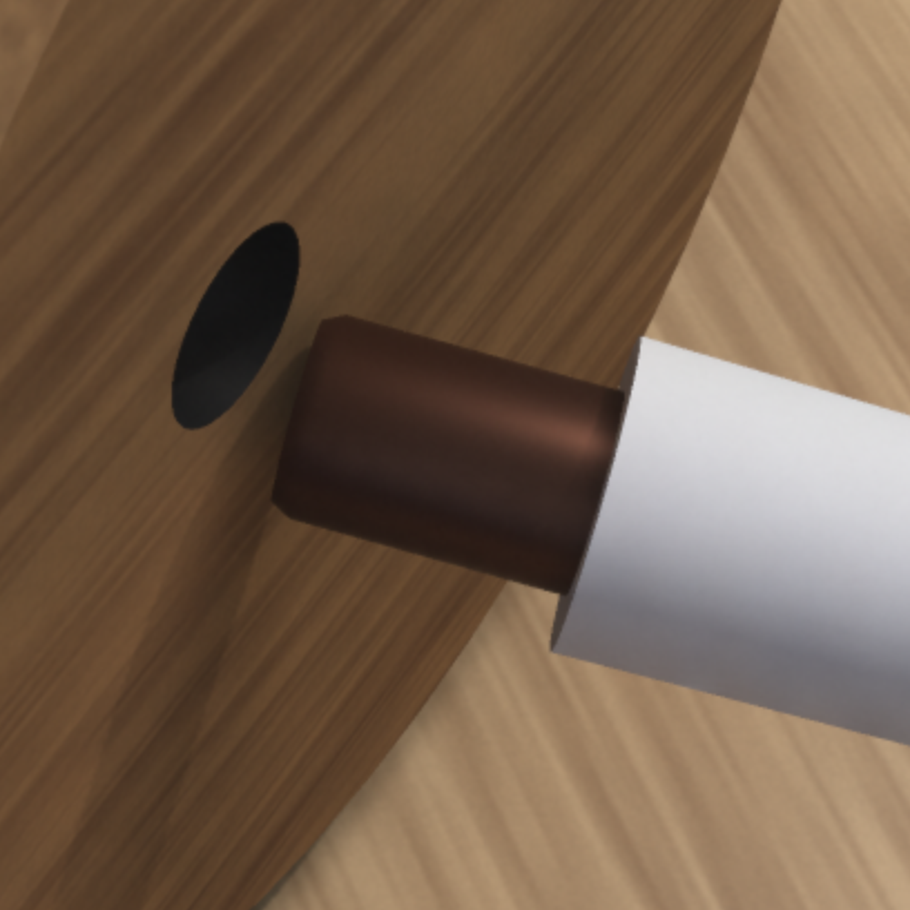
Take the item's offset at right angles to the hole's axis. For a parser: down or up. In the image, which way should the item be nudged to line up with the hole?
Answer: up
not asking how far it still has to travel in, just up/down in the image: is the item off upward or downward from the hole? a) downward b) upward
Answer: a
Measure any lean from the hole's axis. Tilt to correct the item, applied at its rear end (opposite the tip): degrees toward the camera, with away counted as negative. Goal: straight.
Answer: 17.3°
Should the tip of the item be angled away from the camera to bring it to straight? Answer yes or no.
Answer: yes
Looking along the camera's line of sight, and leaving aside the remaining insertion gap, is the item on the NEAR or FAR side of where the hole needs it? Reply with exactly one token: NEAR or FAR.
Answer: FAR
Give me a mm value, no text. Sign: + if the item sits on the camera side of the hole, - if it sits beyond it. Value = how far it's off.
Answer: -11.4
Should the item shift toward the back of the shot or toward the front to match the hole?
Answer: Toward the front
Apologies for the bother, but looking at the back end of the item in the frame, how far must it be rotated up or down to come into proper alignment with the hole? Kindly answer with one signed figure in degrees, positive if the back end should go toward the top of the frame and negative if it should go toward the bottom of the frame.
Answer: -11.7°
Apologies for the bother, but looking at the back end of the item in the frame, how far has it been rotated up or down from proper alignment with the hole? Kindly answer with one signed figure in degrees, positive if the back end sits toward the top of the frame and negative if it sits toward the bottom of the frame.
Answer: +11.7°
